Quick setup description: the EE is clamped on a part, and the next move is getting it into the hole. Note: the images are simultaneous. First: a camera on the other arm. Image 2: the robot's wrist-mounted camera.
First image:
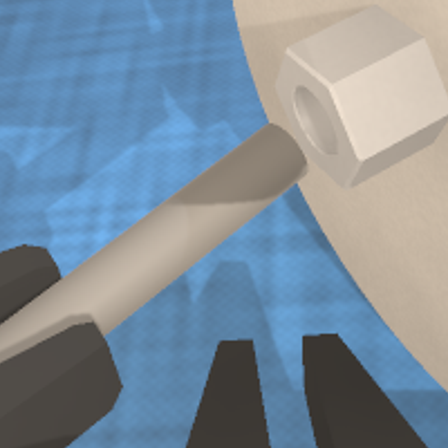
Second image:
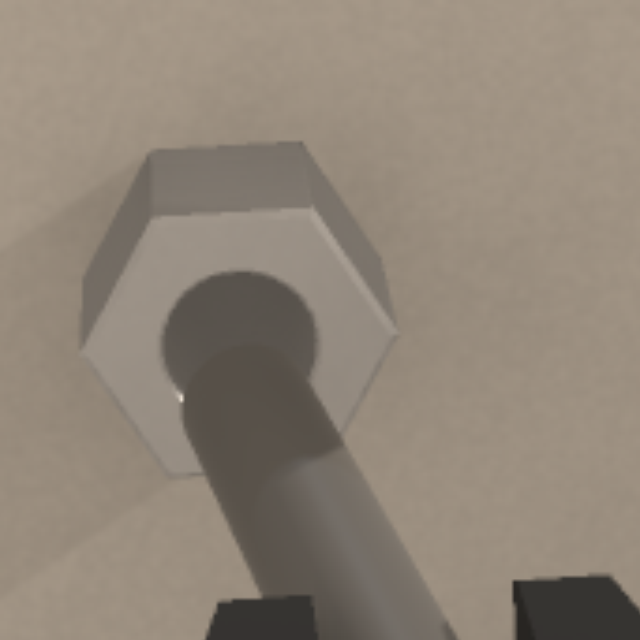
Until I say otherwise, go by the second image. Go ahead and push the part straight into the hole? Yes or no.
No. Tilt the part's tail end 10.0° left and 3.5° to the near side, pivoting on its tip. Shift the part 1.7 mm to the near side. Then guide it straight in.
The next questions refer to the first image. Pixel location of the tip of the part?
(285,150)
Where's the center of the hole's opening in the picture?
(314,121)
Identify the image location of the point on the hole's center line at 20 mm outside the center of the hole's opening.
(149,207)
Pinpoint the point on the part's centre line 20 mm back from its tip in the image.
(138,263)
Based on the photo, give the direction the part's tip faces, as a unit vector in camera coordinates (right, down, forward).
[0.74, -0.52, 0.42]
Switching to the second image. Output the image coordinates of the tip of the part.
(246,405)
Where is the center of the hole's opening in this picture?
(240,346)
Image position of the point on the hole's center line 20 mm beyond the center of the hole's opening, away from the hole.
(255,504)
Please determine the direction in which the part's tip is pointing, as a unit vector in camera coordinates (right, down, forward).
[-0.23, -0.23, 0.95]
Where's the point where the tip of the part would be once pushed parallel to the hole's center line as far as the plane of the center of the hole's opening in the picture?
(243,376)
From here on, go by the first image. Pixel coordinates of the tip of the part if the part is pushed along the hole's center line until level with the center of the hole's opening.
(316,133)
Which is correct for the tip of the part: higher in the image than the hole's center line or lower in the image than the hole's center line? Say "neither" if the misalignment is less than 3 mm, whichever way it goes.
neither
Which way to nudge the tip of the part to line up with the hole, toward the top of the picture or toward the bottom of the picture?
Up
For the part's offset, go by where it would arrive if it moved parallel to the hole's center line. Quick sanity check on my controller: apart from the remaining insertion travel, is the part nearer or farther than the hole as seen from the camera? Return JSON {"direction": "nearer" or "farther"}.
{"direction": "farther"}
